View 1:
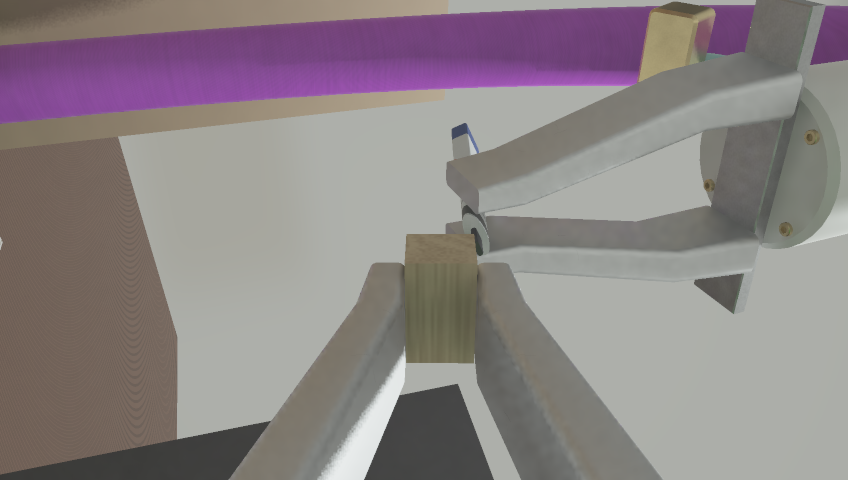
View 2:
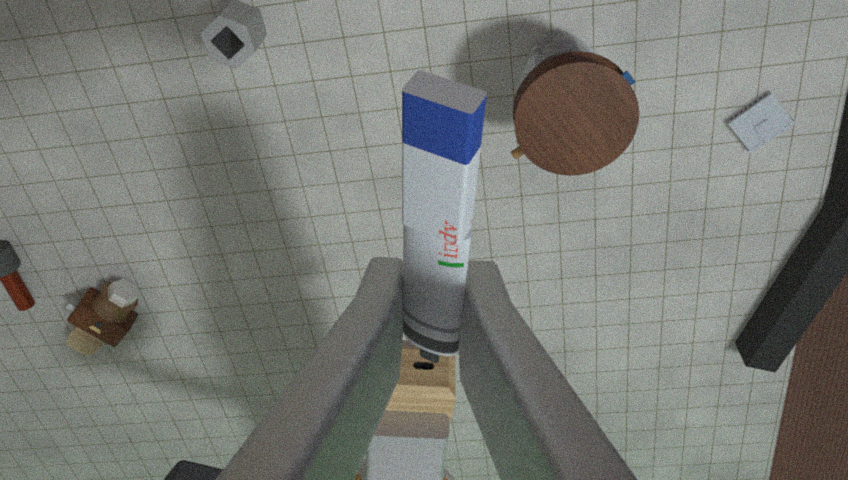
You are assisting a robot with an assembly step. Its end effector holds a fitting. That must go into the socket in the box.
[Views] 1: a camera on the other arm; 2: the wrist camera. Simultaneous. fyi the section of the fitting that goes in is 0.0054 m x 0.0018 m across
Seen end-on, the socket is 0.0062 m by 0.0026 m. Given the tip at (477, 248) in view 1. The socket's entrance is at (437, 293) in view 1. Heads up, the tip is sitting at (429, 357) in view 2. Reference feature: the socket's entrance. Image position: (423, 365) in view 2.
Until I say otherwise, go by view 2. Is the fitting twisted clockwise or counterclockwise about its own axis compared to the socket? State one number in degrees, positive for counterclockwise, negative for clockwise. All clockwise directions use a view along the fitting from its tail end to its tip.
-25

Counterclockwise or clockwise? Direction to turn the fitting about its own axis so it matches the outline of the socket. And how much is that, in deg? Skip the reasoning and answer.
25° counterclockwise

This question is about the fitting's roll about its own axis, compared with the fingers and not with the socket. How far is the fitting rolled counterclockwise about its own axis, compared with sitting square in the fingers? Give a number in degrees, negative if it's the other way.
-25

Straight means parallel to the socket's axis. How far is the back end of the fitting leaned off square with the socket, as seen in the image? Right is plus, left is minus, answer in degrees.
-2°

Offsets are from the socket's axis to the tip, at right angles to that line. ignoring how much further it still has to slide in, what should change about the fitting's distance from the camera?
make it farther

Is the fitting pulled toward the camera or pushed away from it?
pulled

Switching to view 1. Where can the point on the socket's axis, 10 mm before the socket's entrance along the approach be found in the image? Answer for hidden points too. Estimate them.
(436, 273)

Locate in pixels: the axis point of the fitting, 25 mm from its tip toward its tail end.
(473, 208)

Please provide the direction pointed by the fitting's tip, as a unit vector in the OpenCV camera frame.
[-0.01, 0.49, -0.87]

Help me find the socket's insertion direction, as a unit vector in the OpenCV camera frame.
[-0.01, 0.46, -0.89]

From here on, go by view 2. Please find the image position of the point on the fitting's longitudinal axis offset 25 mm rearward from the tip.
(432, 299)

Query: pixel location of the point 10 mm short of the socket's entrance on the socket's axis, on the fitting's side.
(425, 347)

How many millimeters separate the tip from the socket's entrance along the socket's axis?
25 mm

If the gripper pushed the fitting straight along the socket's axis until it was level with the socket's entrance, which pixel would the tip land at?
(423, 403)

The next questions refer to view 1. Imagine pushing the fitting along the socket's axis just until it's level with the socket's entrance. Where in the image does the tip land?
(483, 294)
